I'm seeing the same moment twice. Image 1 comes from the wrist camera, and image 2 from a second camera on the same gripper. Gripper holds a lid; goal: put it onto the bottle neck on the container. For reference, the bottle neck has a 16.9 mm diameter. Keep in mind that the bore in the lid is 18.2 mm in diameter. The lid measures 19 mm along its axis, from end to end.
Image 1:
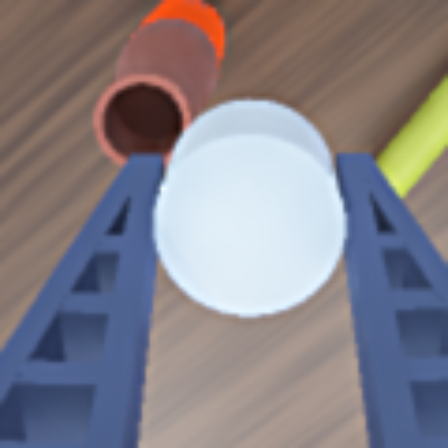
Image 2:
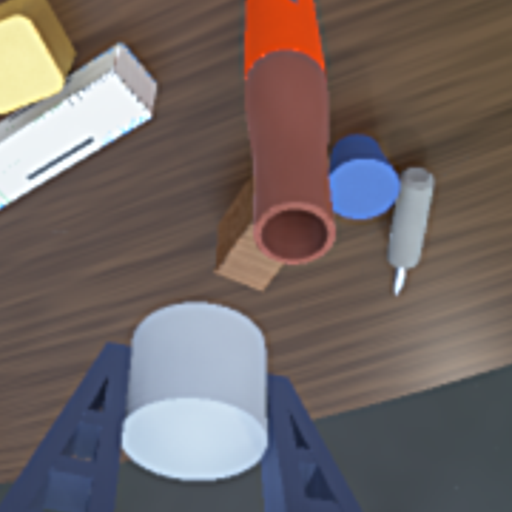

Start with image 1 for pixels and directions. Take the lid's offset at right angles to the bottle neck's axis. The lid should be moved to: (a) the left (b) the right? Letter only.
a
